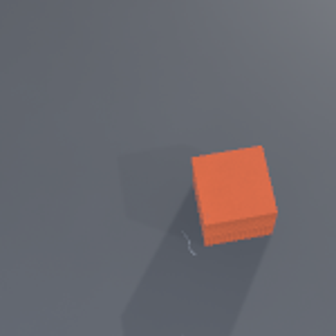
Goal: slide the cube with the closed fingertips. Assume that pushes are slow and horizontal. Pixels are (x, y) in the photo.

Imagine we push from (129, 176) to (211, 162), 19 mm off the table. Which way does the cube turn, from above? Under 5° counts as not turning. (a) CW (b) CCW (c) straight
a
